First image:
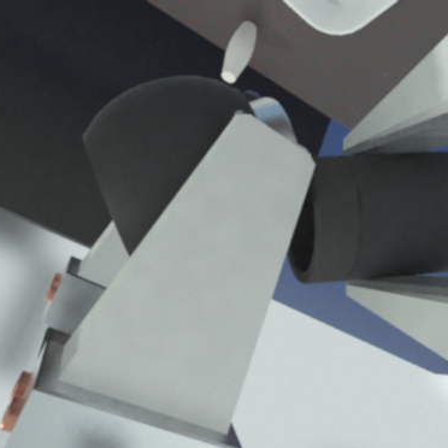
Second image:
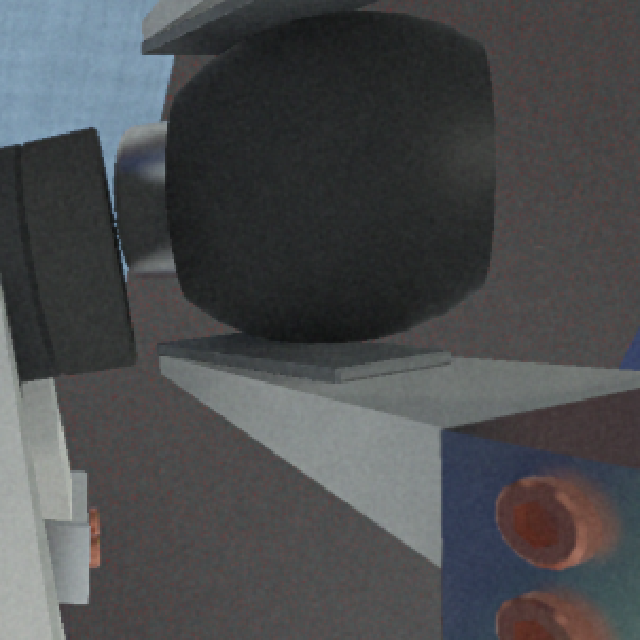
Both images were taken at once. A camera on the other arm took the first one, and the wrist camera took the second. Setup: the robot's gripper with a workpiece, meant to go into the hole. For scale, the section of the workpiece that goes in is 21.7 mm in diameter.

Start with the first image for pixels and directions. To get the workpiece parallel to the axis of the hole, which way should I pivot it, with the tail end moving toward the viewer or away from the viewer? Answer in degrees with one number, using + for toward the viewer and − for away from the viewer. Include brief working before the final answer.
If it were straight, the workpiece would be seen about 76° from end-on
It's seen about 71° from end-on
Its tail end leans 76 - 71 = 5° toward the viewer, so its leading end points away from the viewer
Answer: -5
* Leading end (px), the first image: (280, 144)
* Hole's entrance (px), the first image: (298, 222)
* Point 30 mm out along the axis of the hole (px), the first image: (169, 230)
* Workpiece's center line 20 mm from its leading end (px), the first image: (199, 172)
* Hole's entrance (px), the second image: (117, 246)
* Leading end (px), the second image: (134, 204)
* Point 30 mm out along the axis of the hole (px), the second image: (383, 196)
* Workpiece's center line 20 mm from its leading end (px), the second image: (285, 188)
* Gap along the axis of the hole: 3.0 mm
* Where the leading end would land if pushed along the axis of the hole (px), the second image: (113, 208)
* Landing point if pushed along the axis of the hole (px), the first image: (292, 144)
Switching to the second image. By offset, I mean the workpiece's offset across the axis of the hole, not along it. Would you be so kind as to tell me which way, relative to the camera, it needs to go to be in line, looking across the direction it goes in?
Toward the camera
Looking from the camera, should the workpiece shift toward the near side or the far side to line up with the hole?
Near side
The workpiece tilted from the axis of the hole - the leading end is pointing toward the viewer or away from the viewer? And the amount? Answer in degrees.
15° away
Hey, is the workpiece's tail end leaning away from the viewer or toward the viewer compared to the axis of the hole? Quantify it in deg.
15° toward
